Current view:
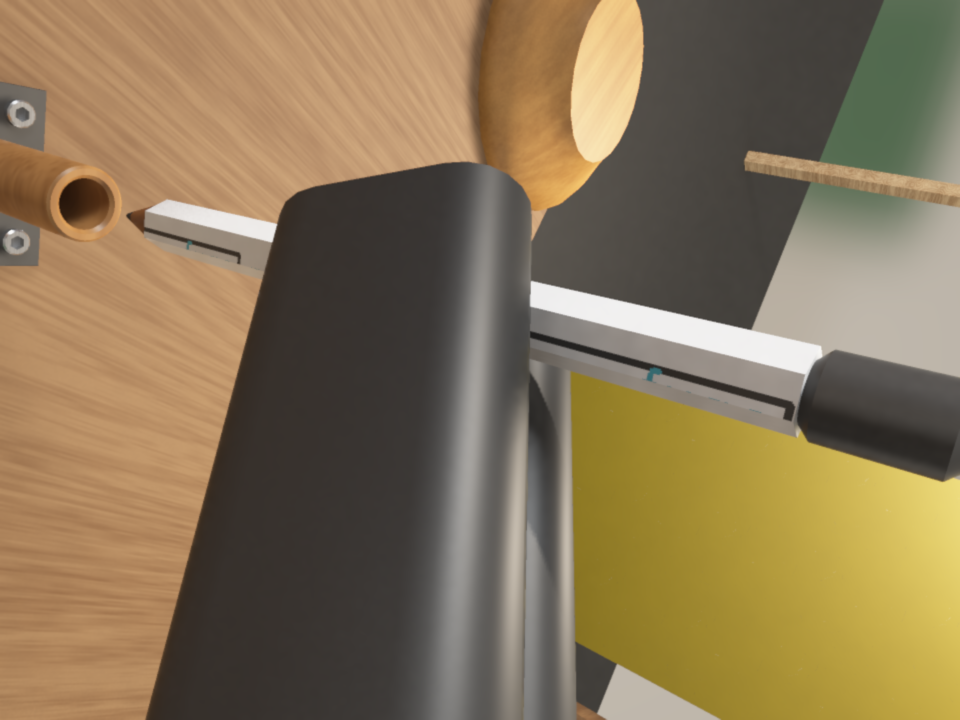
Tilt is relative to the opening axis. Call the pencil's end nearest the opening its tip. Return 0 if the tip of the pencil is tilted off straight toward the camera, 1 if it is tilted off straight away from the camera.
1
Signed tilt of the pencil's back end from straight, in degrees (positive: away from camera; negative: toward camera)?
-5°
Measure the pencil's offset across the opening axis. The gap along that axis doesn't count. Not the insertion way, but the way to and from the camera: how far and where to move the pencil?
1.0 mm farther from the camera
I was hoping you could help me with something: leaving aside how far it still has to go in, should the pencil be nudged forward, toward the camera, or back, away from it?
back
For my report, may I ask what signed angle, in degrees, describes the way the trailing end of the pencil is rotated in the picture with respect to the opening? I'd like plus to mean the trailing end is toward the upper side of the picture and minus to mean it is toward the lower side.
+2°
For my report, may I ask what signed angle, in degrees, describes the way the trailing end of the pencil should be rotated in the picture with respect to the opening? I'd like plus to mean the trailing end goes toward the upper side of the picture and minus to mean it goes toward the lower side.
-2°
